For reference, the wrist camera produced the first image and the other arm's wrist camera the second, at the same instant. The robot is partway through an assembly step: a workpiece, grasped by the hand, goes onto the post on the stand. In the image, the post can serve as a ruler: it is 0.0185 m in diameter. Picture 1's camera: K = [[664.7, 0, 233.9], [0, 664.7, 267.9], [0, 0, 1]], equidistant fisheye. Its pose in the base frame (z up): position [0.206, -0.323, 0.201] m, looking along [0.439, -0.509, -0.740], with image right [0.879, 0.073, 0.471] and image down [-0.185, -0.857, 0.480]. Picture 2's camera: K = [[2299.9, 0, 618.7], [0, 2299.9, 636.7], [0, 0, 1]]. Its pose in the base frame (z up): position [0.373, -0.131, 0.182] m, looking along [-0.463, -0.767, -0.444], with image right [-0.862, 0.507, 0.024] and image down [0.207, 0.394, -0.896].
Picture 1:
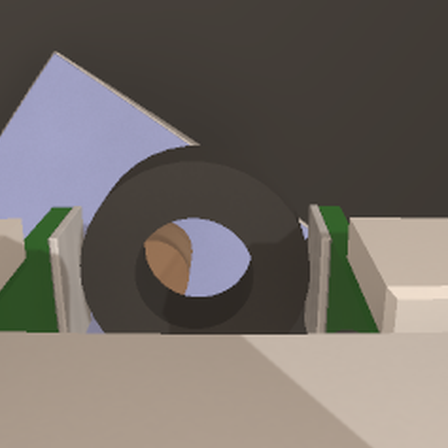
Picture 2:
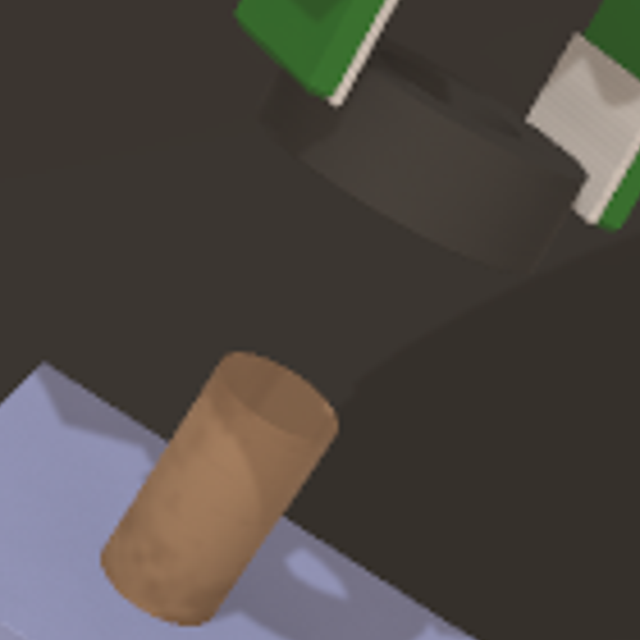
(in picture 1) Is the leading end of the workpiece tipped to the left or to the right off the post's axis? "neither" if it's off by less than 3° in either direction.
neither

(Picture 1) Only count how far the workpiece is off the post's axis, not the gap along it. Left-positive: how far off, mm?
-12.4 mm

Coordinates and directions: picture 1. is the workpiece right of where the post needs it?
yes

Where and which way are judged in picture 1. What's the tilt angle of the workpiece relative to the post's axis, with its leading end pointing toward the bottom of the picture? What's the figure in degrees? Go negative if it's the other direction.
-9

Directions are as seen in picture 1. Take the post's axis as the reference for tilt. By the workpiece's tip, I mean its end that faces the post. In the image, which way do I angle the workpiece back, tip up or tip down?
Tip down

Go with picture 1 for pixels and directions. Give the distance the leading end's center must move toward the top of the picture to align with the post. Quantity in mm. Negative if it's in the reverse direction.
-14.8

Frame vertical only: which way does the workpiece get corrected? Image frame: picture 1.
Toward the bottom
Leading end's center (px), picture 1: [198, 247]
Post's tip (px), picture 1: [152, 276]
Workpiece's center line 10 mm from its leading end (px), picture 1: [195, 267]
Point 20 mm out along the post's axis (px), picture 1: [144, 297]
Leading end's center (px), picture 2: [396, 191]
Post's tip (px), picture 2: [279, 396]
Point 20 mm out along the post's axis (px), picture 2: [353, 282]
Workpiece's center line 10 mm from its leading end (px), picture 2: [436, 120]
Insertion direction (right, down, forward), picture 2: [-0.56, 0.72, 0.42]
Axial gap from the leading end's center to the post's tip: 40.6 mm
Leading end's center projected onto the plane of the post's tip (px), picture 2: [235, 440]
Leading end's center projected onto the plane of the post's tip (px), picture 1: [200, 218]
